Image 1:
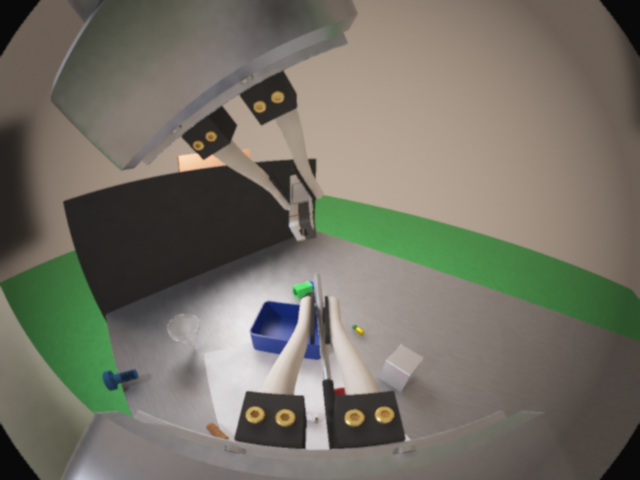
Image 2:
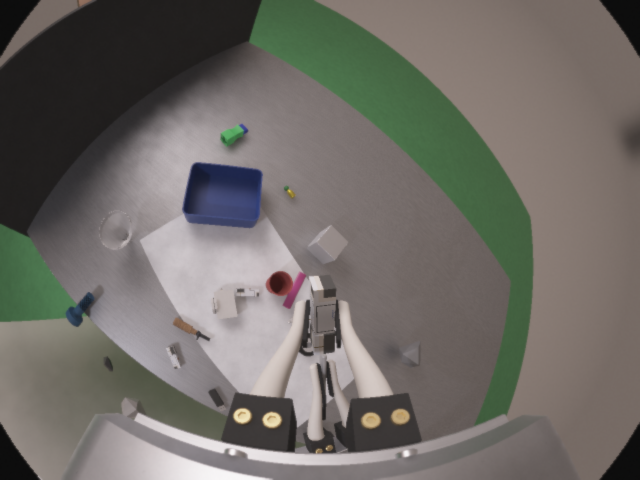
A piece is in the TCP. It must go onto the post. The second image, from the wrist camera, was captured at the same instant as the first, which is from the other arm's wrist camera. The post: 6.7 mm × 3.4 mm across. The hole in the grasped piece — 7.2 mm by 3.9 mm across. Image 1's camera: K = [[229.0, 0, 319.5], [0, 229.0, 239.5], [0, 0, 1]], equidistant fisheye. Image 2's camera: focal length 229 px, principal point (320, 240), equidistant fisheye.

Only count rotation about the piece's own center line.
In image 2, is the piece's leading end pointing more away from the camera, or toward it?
away
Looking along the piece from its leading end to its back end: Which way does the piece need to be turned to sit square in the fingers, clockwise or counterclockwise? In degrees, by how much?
counterclockwise, 11.5 degrees
